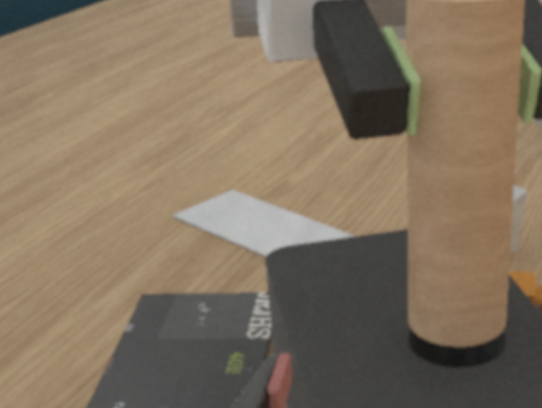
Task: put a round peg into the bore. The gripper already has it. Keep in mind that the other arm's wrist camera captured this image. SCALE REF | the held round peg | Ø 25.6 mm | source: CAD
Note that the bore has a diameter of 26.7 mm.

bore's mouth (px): (456, 339)
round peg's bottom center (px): (457, 319)
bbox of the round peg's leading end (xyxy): [408, 294, 506, 346]
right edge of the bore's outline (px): (506, 340)
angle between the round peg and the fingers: 75 degrees
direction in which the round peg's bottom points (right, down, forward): [0.01, 0.87, 0.49]
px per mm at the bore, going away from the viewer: 2.1
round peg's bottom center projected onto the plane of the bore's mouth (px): (456, 343)
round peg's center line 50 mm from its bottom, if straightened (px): (461, 138)
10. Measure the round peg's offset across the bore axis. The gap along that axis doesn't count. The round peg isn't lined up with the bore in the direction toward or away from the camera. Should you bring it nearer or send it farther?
Farther
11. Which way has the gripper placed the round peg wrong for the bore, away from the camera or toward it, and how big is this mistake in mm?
Toward the camera, 2.3 mm.
